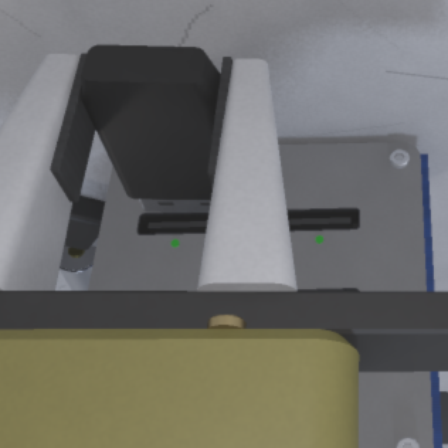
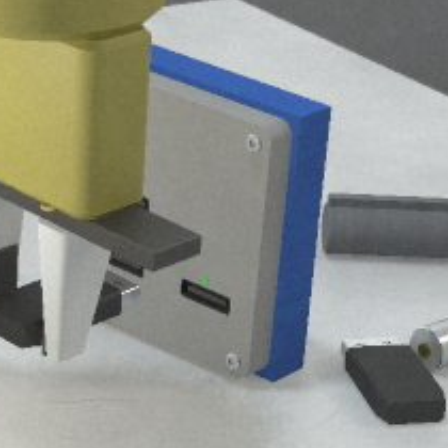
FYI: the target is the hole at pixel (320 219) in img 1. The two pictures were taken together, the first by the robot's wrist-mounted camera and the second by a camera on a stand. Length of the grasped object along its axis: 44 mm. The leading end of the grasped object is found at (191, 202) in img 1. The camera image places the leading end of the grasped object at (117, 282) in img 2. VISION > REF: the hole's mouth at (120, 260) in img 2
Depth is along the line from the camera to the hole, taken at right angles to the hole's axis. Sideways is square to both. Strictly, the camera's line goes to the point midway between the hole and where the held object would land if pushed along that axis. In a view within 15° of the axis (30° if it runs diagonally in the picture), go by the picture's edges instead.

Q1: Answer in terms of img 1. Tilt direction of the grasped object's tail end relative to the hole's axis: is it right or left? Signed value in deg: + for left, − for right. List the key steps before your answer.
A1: Tip at (191, 202)
30 mm back along its center line: (162, 116)
If it were straight, that would be at (149, 121)
The difference has a component of 14.1 px right
At about 5.99 px/mm, that's 14.1 / 5.99 = 2.4 mm
Its tail end leans asin(2.4 / 30) = 5° that way, so its tip points left
=> -5

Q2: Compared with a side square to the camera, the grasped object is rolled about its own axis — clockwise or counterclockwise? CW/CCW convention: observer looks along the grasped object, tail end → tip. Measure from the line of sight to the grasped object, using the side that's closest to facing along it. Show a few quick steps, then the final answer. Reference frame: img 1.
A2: Across its tip, its midline runs from (145, 201) to (238, 202)
Square to the camera, that would run from (146, 217) to (236, 187)
So it's rolled about 23° clockwise
=> clockwise
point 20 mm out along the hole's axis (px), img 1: (311, 179)
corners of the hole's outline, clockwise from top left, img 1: (282, 210), (359, 208), (358, 228), (280, 230)
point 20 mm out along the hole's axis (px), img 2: (76, 277)
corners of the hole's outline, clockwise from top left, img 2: (98, 242), (143, 262), (142, 277), (97, 258)
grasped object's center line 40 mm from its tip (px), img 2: (14, 322)
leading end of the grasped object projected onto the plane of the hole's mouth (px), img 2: (179, 257)
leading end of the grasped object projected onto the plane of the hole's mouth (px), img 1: (220, 256)

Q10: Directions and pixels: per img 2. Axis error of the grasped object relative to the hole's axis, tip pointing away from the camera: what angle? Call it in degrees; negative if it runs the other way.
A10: -4
